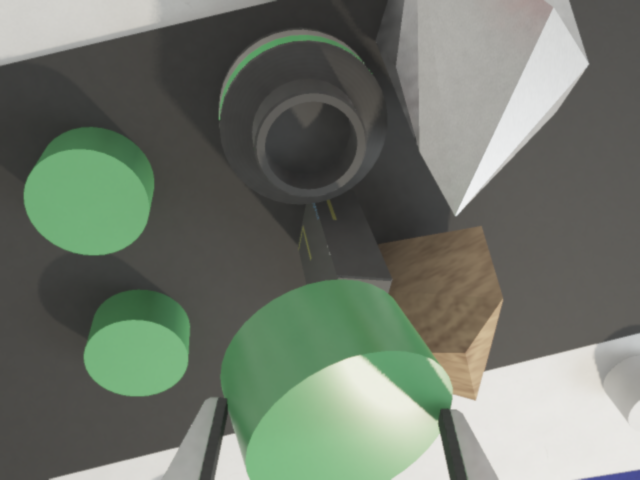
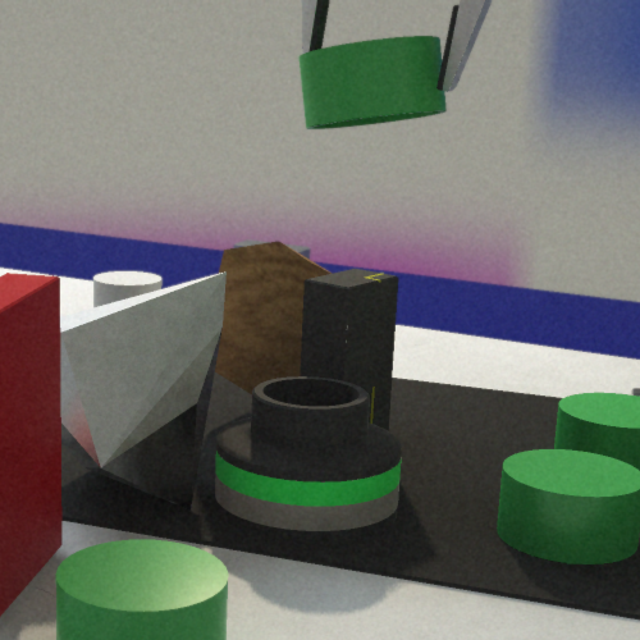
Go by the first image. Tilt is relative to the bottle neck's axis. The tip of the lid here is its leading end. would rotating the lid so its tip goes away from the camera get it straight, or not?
yes
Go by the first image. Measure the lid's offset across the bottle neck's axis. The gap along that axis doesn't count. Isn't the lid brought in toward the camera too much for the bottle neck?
No
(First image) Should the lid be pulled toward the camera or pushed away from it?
pulled
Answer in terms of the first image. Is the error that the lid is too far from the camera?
Yes
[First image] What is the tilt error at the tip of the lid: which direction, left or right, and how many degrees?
Left, 10°
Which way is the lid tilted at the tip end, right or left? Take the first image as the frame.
Left
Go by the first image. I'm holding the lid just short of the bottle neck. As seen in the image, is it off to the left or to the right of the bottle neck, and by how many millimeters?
To the left, 14 mm
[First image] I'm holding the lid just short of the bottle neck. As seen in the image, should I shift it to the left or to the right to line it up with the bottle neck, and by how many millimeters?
To the right, 14 mm
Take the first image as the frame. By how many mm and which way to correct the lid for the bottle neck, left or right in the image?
14 mm right
